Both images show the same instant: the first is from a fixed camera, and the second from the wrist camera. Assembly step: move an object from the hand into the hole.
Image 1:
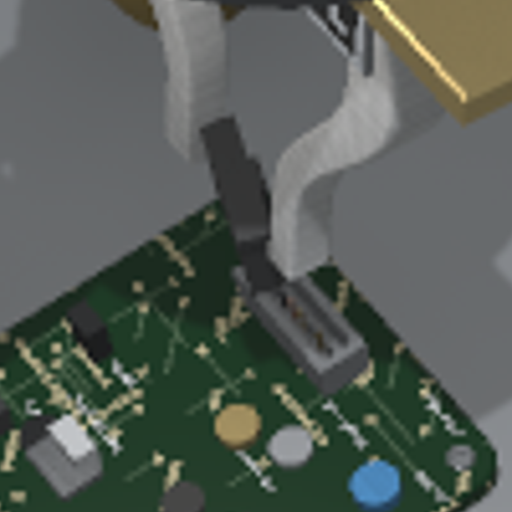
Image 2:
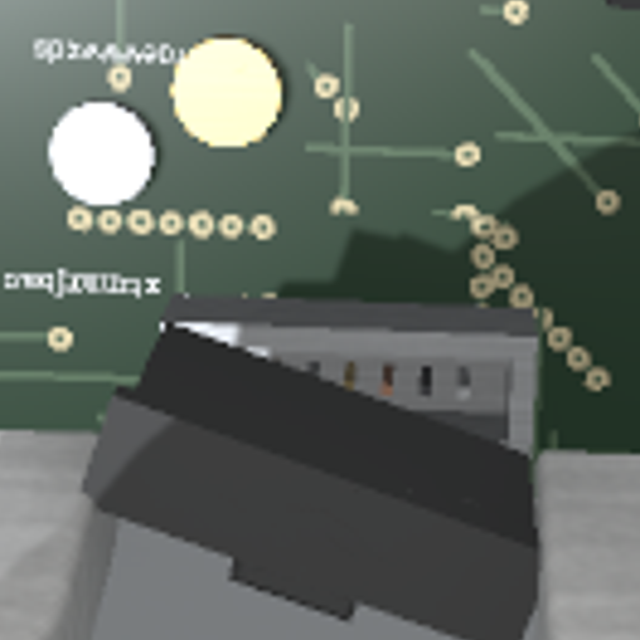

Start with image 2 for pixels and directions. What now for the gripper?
Turn the object 18.5° counterclockwise, as seen from its rear end. Move the object 5 mm down in the image. Then push it straight in.
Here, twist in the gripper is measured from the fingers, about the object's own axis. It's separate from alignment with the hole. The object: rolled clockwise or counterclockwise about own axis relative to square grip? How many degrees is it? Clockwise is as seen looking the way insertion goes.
18.5° clockwise
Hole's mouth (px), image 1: (298, 306)
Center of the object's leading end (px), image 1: (250, 237)
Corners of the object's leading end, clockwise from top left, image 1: (215, 189), (247, 179), (285, 287), (252, 297)
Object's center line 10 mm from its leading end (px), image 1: (241, 202)
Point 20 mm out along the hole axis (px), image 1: (283, 239)
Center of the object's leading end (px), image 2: (333, 429)
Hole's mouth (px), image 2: (347, 394)
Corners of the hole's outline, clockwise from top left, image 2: (184, 346), (511, 360), (507, 441), (183, 428)
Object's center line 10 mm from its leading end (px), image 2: (324, 486)
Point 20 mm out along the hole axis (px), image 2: (332, 490)
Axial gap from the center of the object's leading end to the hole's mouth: 25 mm
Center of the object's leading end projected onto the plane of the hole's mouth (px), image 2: (352, 316)
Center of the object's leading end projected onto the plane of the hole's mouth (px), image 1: (270, 323)
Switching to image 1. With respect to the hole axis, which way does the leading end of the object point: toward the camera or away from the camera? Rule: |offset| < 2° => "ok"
ok
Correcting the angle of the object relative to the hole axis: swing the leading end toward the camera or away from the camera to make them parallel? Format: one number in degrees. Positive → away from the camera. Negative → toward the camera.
0.0
